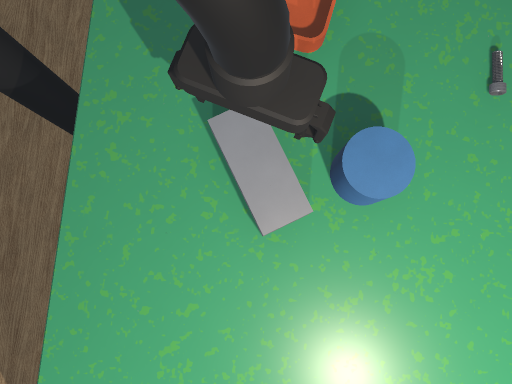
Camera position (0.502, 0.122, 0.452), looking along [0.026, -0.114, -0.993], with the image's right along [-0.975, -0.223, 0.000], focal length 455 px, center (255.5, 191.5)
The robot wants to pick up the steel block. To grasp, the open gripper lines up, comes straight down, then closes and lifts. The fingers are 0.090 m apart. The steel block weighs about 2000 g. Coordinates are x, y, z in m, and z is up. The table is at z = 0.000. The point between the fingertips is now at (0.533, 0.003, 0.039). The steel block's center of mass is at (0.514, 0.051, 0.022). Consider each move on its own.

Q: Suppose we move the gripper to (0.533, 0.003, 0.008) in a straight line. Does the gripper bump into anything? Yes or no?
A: No

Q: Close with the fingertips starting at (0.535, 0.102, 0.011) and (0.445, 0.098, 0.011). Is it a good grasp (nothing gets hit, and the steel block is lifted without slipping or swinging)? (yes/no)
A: no

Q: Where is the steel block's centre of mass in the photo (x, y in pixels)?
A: (259, 169)

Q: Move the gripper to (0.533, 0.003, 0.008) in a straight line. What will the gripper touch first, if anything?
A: Nothing
